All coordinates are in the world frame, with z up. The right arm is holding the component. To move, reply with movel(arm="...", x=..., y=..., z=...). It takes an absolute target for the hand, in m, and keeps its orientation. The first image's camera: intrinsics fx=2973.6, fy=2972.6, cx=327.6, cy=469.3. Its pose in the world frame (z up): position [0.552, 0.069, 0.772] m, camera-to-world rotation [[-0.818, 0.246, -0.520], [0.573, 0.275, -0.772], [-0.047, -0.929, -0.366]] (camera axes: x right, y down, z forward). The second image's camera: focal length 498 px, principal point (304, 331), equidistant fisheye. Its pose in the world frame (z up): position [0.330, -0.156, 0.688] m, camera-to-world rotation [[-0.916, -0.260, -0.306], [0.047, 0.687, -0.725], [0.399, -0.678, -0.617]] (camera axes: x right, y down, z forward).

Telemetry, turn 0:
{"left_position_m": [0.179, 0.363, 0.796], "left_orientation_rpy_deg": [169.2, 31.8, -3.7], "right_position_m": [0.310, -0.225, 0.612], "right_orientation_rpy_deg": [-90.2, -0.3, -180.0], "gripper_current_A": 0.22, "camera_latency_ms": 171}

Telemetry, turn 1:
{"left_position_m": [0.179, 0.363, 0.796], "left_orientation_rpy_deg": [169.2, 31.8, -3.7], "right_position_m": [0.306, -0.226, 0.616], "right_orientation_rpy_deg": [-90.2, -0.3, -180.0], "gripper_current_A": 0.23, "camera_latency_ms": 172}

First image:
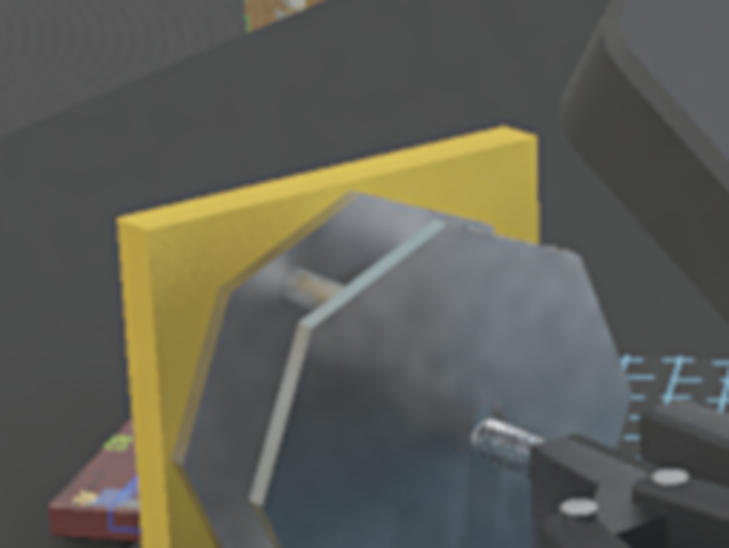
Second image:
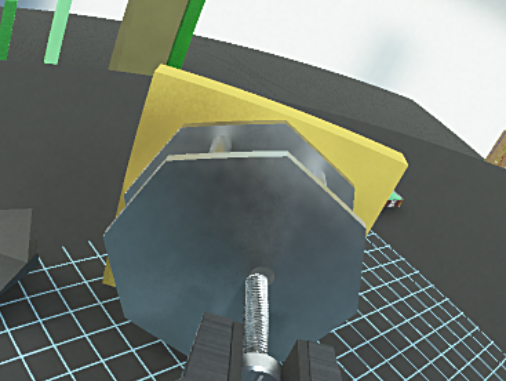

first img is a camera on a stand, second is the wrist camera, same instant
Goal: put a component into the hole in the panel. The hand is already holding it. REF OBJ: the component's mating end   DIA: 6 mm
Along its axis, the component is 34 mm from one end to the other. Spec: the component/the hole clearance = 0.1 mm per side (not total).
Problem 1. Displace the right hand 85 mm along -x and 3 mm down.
movel(arm="right", x=0.221, y=-0.226, z=0.613)
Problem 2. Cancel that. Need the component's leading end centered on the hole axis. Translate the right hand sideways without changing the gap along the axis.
movel(arm="right", x=0.305, y=-0.226, z=0.618)
